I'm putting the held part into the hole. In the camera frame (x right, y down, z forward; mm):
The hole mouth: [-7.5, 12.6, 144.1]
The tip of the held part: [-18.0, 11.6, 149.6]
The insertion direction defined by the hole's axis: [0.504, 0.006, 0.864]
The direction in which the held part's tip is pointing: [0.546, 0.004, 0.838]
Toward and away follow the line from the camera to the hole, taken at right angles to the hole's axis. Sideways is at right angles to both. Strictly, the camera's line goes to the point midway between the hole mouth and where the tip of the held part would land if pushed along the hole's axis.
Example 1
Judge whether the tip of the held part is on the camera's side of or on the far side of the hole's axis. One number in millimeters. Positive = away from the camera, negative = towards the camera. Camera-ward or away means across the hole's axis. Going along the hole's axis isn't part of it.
11.6
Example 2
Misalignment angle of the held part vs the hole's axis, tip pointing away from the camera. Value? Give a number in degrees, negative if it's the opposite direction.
-2.9
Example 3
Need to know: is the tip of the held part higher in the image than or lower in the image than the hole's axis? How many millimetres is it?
2.6 mm higher
